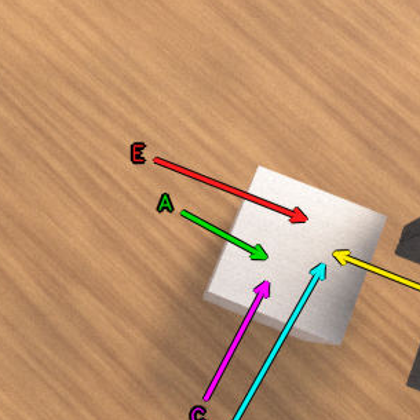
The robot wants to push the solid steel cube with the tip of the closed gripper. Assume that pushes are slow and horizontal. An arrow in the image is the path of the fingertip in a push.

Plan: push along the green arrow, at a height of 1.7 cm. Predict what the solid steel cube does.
It slides along with almost no turn.
